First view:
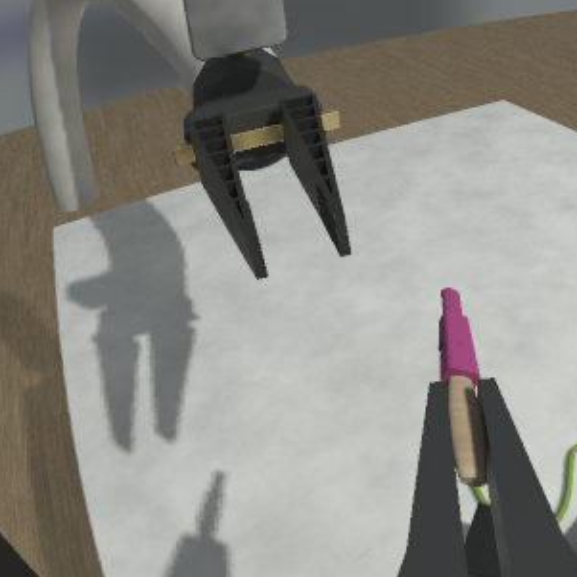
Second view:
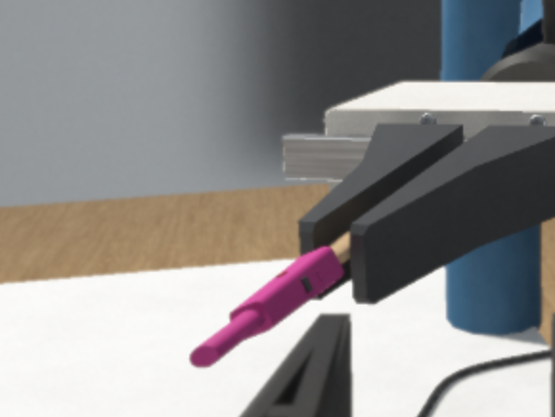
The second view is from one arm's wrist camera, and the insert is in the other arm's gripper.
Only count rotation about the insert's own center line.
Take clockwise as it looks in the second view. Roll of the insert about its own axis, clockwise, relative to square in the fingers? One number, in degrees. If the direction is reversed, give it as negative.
-24

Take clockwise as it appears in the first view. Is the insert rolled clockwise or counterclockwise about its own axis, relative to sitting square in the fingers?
clockwise

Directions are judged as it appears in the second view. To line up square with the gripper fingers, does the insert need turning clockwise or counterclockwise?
clockwise

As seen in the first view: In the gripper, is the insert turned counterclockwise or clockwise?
clockwise
